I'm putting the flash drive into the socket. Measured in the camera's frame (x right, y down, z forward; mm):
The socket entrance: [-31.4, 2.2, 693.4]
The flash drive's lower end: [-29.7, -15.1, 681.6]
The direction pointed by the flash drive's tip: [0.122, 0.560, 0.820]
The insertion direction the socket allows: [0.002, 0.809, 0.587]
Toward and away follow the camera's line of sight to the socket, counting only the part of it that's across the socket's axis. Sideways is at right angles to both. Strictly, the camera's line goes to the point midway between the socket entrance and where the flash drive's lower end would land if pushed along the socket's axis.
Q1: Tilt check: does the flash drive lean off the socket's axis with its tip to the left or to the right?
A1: Right

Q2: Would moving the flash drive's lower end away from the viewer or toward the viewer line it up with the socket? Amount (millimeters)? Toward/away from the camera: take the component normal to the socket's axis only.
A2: 0 mm

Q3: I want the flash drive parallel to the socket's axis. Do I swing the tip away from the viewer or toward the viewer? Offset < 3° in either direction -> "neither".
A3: Toward

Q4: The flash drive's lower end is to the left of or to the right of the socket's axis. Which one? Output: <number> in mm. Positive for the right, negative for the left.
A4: +2
